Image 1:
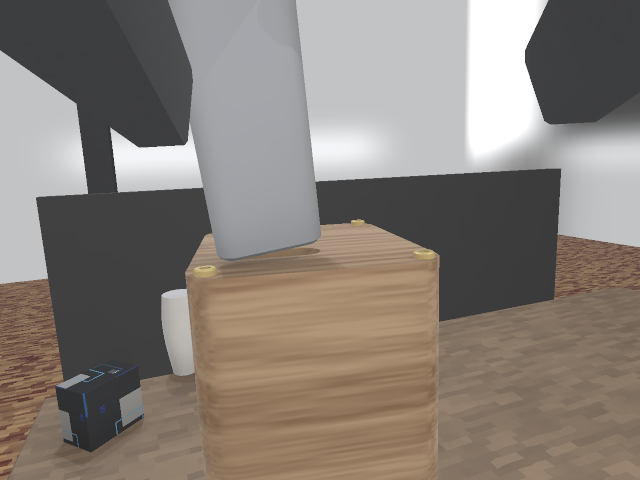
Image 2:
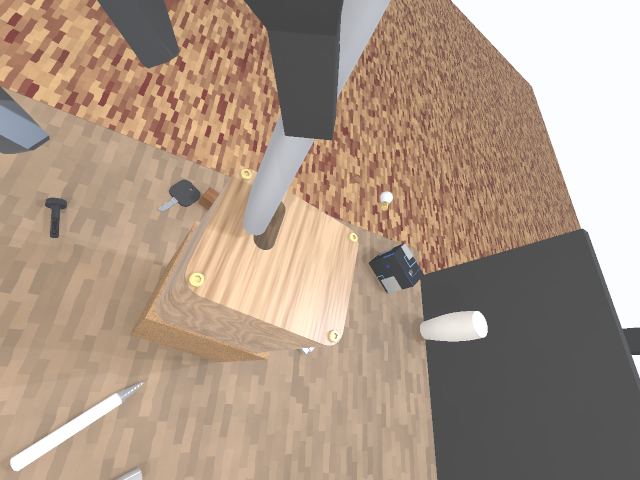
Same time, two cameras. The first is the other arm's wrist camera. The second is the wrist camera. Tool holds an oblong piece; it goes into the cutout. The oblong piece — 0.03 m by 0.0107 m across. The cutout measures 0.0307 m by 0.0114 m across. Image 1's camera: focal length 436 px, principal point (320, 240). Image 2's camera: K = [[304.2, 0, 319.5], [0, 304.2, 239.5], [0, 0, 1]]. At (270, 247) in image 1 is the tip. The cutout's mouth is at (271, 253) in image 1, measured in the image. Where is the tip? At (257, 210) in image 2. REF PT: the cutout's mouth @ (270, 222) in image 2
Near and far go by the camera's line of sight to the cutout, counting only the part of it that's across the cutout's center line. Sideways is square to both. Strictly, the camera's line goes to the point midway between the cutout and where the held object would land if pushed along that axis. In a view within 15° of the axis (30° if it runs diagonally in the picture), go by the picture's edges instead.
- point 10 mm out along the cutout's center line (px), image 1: (269, 221)
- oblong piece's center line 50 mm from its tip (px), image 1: (241, 58)
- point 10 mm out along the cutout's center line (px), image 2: (279, 215)
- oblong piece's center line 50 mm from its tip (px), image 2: (293, 131)
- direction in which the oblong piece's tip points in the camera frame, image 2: [-0.41, 0.48, 0.77]
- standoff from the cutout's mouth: 3.7 mm
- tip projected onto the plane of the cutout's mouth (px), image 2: (254, 213)
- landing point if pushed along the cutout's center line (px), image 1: (271, 260)
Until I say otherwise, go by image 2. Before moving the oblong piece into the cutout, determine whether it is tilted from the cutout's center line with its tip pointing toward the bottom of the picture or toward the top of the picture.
down
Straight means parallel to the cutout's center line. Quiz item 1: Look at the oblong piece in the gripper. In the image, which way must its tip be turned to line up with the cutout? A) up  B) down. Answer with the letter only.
A
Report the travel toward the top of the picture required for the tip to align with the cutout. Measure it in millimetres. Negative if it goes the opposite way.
-8.8
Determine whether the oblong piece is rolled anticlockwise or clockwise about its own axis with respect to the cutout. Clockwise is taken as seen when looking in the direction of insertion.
anticlockwise
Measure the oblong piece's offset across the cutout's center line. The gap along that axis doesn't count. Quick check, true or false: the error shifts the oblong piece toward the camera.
True
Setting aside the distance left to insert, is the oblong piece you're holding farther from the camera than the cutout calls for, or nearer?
Nearer
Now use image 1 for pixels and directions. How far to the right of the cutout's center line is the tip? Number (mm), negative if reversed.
0.0
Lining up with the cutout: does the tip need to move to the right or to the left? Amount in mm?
0.0 mm
